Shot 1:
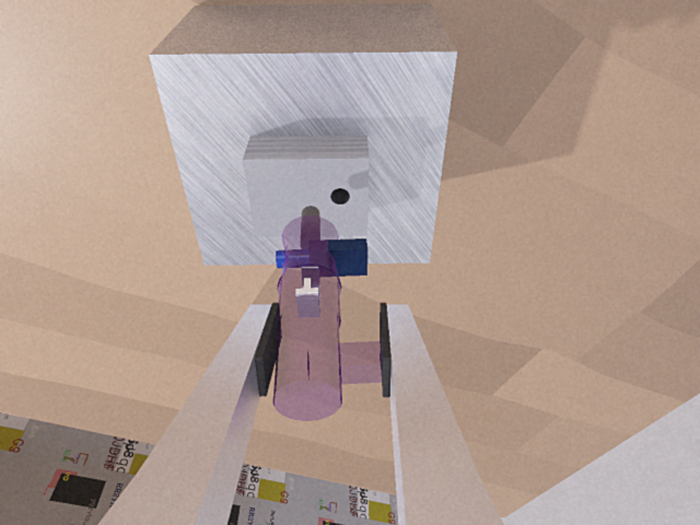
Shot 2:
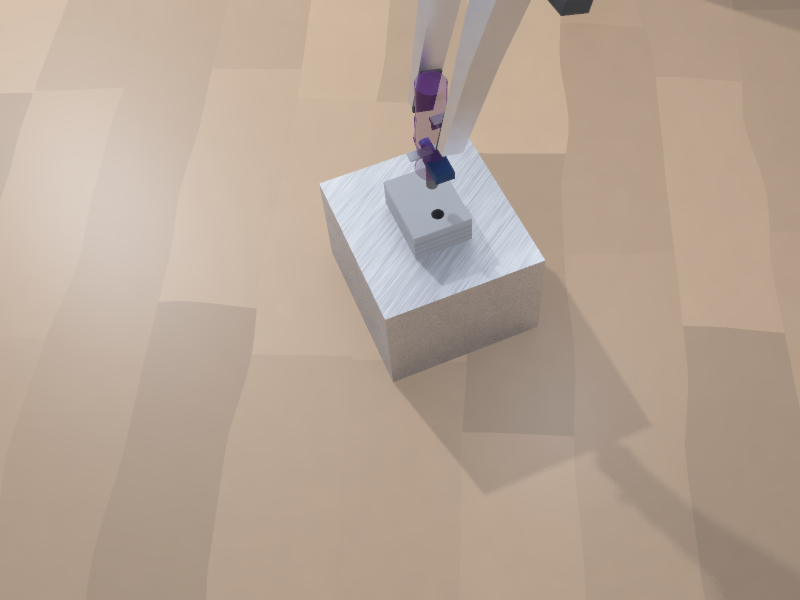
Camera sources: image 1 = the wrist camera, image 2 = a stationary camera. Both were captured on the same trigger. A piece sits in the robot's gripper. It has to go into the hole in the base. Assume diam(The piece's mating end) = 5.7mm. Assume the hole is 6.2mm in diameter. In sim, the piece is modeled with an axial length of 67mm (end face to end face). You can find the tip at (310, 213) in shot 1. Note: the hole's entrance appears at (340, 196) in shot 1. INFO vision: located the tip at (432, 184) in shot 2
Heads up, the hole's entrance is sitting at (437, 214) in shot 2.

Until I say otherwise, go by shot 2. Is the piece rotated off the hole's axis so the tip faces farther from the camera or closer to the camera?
Farther

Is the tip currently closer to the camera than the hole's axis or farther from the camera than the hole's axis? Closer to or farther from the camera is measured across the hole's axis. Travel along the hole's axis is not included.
Farther

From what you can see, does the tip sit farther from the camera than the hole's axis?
Yes
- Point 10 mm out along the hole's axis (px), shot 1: (340, 214)
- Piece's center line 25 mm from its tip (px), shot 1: (309, 266)
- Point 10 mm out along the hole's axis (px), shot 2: (437, 200)
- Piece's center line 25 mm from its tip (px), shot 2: (431, 149)
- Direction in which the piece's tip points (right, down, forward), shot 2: [0.04, 0.53, 0.85]
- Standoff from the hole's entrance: 11 mm
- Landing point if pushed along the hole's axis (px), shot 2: (432, 200)
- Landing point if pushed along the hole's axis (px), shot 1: (312, 193)

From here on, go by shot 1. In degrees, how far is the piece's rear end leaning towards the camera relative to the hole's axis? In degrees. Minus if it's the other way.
0

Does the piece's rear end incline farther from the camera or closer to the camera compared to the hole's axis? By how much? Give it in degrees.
0°
